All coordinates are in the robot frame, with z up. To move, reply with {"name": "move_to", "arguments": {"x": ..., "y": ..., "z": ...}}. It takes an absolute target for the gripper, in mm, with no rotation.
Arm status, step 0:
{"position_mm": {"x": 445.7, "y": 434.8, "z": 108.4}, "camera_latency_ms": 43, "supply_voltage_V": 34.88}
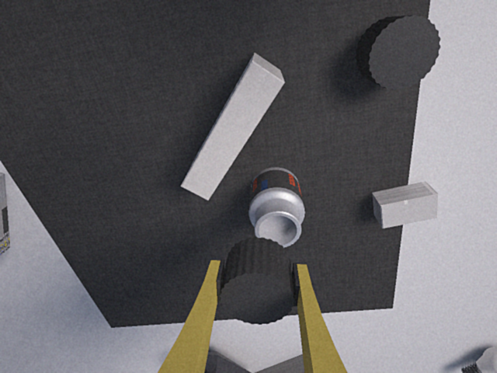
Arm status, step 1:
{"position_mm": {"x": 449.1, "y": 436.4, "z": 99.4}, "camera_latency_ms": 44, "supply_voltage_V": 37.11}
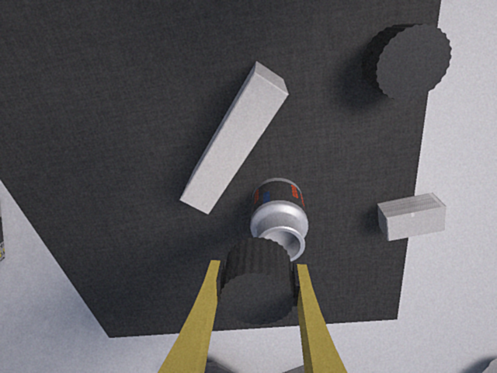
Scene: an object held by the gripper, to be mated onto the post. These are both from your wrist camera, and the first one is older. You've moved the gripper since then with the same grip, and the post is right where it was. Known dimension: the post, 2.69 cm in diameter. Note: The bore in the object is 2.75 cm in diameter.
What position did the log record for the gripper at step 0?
{"x": 445.7, "y": 434.8, "z": 108.4}
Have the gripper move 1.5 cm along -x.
{"name": "move_to", "arguments": {"x": 434.1, "y": 436.4, "z": 99.4}}
